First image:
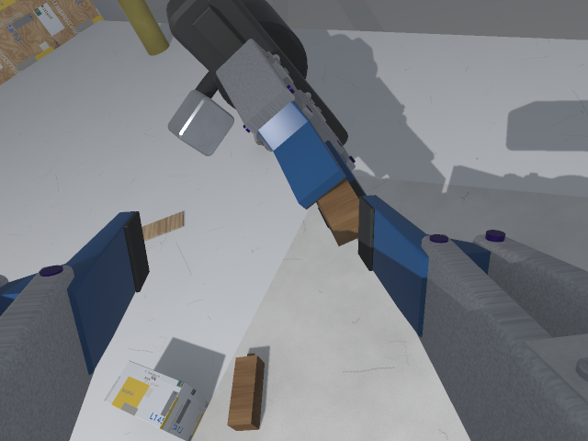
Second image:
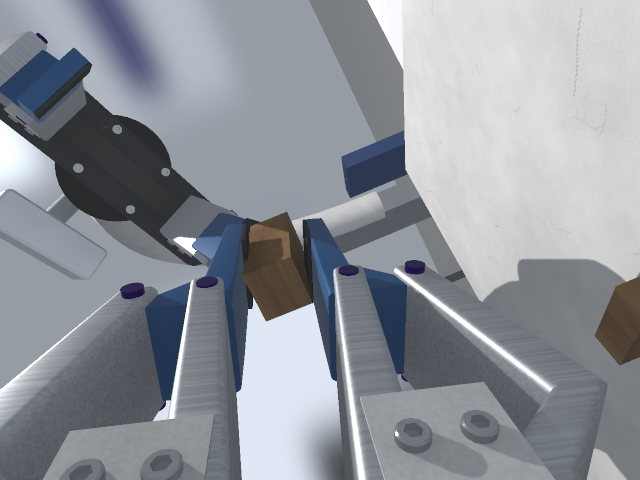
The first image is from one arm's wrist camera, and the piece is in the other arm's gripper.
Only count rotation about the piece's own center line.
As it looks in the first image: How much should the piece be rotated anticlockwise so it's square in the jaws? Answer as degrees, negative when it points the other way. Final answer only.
20
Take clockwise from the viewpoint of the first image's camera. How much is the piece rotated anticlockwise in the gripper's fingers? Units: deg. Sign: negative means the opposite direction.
-20
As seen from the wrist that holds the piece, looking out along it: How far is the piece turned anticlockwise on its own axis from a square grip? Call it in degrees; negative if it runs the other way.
20
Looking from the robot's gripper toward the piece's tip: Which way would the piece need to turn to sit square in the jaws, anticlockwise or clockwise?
clockwise
